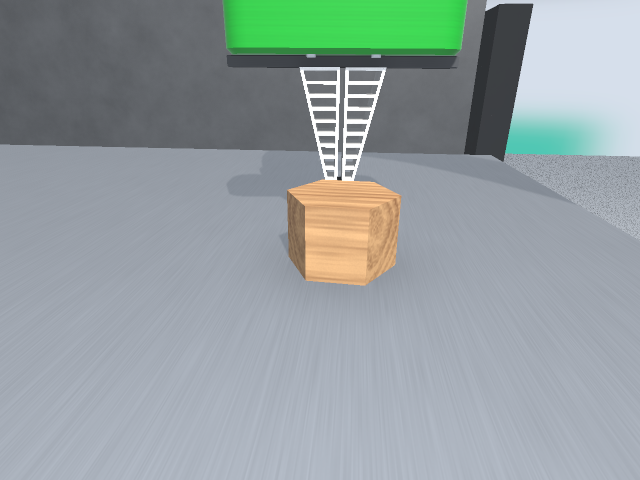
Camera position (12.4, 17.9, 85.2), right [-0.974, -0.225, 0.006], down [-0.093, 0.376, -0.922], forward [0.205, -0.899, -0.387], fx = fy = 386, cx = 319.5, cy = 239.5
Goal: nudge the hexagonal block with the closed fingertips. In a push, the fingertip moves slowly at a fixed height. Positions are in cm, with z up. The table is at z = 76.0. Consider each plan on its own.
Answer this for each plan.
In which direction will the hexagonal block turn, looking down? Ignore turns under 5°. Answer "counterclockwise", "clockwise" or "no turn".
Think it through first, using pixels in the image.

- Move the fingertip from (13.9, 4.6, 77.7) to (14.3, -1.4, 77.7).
Center of mass: (341, 228)
Path: (356, 286) to (365, 231)
Looking along the push, its line passes 1.2 cm right of the center of mass.
Pushing on the right turns it counterclockwise.
Answer: counterclockwise

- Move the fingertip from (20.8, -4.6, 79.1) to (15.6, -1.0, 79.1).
Center of mass: (341, 228)
Path: (269, 182) to (340, 206)
The line of the push goes through the center of mass.
That leaves almost no lever to turn it.
Answer: no turn

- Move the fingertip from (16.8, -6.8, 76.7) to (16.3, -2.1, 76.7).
Center of mass: (341, 228)
Path: (338, 212) to (330, 238)
Looking along the push, its line passes 0.7 cm right of the center of mass.
Pushing on the right turns it counterclockwise.
Answer: counterclockwise

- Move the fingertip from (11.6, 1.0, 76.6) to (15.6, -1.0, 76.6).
Center of mass: (341, 228)
Path: (414, 274) to (339, 250)
The line of the push goes through the center of mass.
That leaves almost no lever to turn it.
Answer: no turn
